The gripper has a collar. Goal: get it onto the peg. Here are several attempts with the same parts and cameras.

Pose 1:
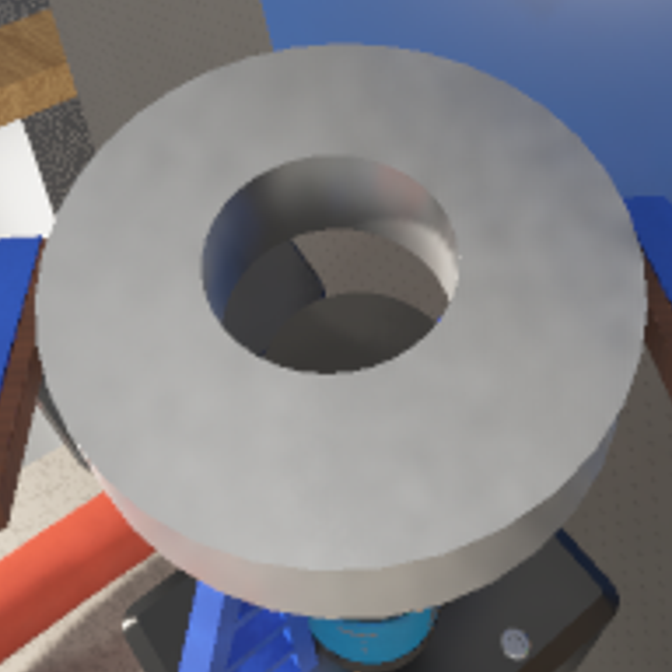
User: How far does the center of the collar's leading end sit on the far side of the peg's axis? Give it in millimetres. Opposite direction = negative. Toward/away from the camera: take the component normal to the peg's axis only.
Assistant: 0.1
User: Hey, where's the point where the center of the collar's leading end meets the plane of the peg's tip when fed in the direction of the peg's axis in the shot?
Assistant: [340, 382]

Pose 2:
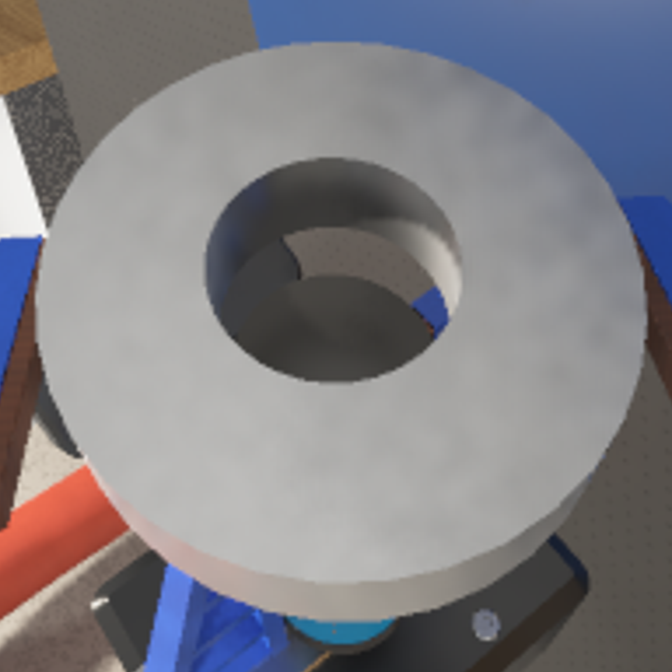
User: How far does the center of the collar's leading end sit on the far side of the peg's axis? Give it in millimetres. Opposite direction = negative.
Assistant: 0.0
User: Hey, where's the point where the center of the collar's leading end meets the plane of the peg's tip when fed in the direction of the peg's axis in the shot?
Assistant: [334, 366]

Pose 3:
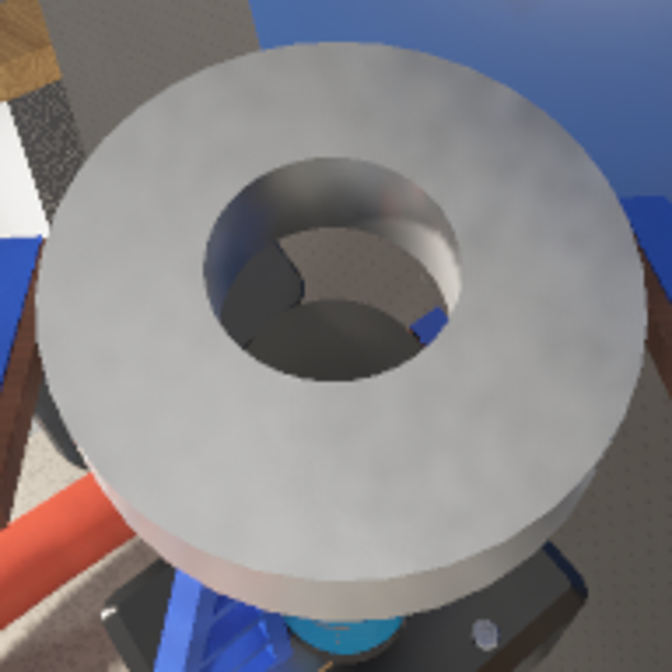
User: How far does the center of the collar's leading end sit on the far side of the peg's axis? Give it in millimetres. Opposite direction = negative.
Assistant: 0.0
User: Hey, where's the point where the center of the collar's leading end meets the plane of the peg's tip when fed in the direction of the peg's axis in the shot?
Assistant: [335, 389]
